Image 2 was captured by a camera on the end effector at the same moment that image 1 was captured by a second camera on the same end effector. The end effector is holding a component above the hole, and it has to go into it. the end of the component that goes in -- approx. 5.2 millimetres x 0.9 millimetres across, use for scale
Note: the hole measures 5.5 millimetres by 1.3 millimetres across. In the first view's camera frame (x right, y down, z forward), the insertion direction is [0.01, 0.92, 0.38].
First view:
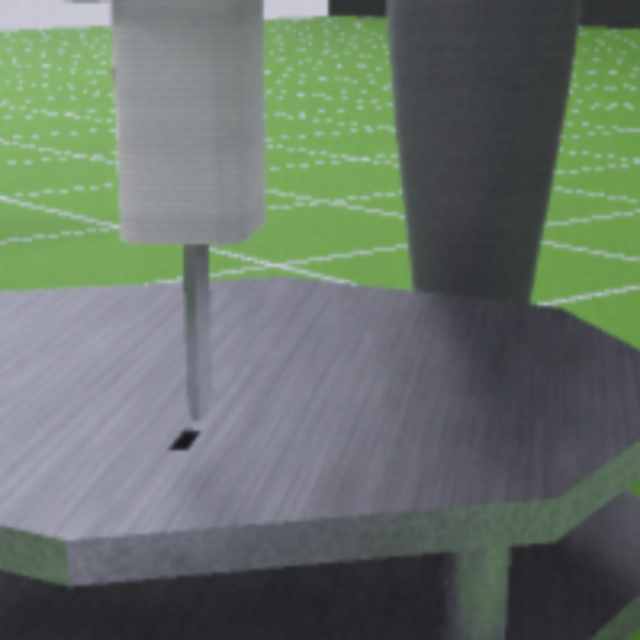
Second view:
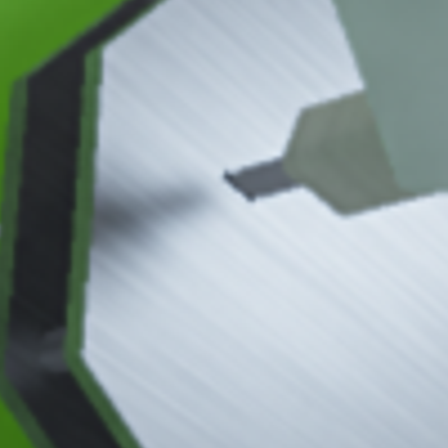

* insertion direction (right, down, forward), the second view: [-0.76, 0.22, 0.61]
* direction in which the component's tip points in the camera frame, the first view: [0.01, 0.92, 0.39]
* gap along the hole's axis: 0.26 cm
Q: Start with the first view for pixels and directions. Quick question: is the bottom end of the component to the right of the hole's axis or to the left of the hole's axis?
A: right
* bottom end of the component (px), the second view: (240, 186)
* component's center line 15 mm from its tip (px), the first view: (195, 227)
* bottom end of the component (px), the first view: (200, 415)
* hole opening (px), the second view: (239, 187)
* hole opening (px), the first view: (185, 440)
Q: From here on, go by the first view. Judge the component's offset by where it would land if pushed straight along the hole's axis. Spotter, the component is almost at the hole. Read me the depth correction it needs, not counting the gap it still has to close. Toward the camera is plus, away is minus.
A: -2.0 mm
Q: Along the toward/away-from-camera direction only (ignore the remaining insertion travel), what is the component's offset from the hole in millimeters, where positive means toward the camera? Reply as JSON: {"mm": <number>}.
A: {"mm": 2.0}
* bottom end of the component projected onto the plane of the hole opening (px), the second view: (225, 190)
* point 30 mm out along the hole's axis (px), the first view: (173, 58)
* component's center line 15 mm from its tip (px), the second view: (327, 162)
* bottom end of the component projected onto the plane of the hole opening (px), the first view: (201, 446)
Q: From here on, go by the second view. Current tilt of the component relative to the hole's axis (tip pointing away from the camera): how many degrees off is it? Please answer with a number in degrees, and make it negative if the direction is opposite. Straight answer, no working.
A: 0
